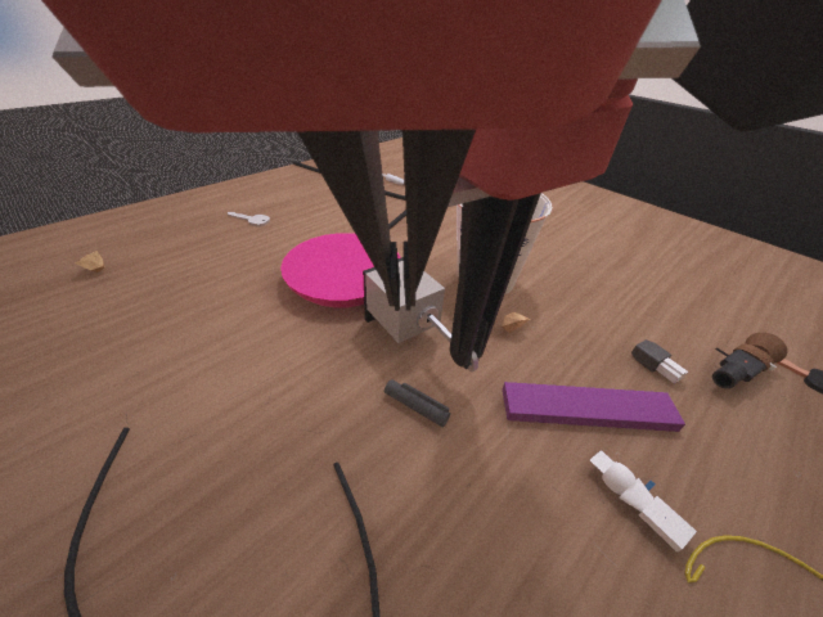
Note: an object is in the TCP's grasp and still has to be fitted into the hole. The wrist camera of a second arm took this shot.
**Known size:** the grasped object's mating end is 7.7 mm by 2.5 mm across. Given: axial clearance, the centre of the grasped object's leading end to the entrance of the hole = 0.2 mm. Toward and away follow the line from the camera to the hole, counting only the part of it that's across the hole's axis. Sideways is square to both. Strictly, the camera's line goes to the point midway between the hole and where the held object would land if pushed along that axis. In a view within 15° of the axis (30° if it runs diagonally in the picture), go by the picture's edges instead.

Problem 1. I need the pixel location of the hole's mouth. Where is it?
x=428, y=318
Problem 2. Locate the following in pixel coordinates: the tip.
x=428, y=316
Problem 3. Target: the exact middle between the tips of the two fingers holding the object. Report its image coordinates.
x=464, y=358
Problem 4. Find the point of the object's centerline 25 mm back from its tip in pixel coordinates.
x=449, y=338
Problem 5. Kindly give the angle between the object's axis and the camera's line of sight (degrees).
56
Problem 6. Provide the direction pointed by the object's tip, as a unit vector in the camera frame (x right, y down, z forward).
[-0.54, -0.59, 0.60]
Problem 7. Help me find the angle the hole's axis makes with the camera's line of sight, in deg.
56
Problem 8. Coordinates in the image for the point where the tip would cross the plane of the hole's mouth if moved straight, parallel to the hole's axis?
x=428, y=316
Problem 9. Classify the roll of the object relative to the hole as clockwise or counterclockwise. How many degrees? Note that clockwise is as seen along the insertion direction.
Unclear from this view: somewhere between 9° clockwise and 41° counterclockwise. I'd look again from closer, or from another side.
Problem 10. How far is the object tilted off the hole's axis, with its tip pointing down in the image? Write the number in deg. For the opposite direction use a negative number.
-3
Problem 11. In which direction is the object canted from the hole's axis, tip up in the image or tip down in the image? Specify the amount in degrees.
3° up
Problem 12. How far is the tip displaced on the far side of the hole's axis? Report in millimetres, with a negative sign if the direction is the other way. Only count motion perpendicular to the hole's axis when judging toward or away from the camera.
-2
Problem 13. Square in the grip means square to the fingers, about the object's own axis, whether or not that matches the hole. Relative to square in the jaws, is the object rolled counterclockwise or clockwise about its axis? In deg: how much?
Hard to tell from this view: somewhere between 6° clockwise and 44° counterclockwise. I'd look again from closer, or from another side.
